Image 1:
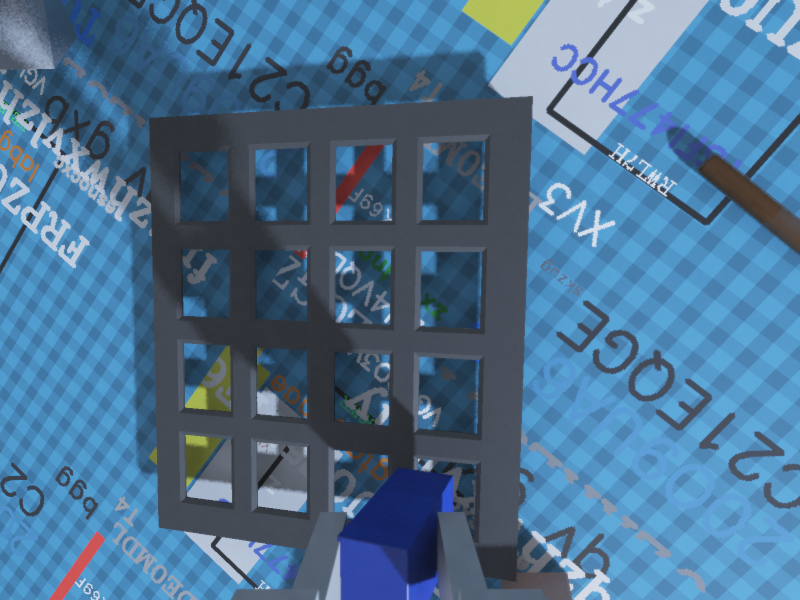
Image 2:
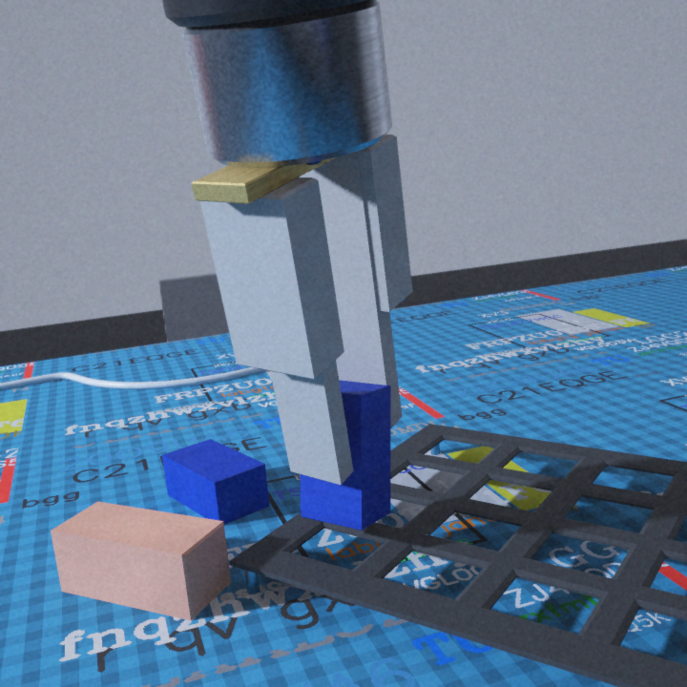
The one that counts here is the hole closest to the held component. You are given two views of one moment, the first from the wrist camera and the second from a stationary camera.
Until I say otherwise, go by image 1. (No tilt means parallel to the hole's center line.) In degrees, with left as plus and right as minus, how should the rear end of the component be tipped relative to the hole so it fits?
-7°
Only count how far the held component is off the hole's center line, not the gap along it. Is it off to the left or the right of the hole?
left
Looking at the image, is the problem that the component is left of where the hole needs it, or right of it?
It's left of it.
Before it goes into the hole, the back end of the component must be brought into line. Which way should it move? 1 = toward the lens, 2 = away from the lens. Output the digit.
1
